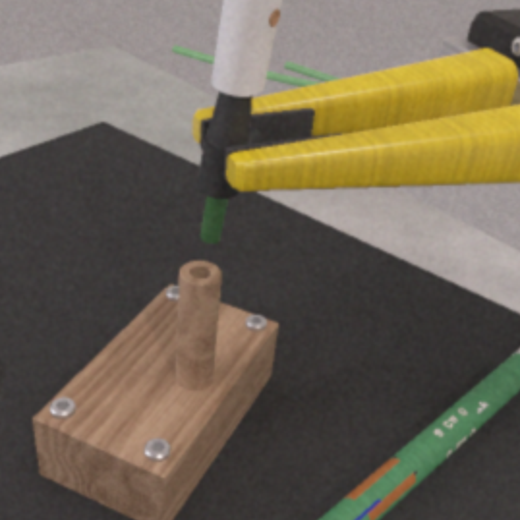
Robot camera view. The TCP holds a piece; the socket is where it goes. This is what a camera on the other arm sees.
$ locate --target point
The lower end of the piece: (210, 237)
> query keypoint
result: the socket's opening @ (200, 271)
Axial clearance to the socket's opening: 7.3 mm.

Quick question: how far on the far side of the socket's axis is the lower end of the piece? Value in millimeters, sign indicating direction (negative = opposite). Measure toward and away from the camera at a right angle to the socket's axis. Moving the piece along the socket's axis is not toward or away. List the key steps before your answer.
Tip at (210, 237), socket at (200, 271)
Gap along the axis ≈ 7.3 mm
Pushed straight in, it lands at (208, 261)
Its miss has a component of 10.4 px to the far side
Scale that way ≈ 2.24 px/mm
Offset = 10.4 / 2.24 = 4.6 mm
=> 4.6
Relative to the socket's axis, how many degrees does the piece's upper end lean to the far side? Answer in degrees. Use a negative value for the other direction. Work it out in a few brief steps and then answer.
If it were straight, the piece would be seen about 58° from end-on
It's seen about 55° from end-on
Its upper end leans 58 - 55 = 3° to the near side, so its tip points to the far side
=> -3
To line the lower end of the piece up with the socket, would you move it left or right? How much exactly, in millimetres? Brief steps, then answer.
Tip at (210, 237), socket at (200, 271)
Gap along the axis ≈ 7.3 mm
Pushed straight in, it lands at (208, 261)
Its miss has a component of 7.3 px right
Scale that way ≈ 3.96 px/mm
Offset = 7.3 / 3.96 = 1.8 mm
=> 1.8 mm left
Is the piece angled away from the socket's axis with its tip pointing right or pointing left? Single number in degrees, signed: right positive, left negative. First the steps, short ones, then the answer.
Tip at (210, 237)
50 mm back along its center line: (245, 40)
If it were straight, that would be at (223, 32)
The difference has a component of 21.9 px right
At about 4.88 px/mm, that's 21.9 / 4.88 = 4.5 mm
Its upper end leans asin(4.5 / 50) = 5° that way, so its tip points left
=> -5
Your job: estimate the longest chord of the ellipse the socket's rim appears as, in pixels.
22
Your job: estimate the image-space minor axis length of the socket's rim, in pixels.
12
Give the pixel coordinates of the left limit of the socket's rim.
(189, 271)
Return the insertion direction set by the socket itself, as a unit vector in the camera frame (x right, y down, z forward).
[-0.10, 0.79, 0.61]
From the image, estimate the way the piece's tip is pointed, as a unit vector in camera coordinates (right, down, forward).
[-0.19, 0.74, 0.65]
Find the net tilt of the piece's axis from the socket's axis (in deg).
6
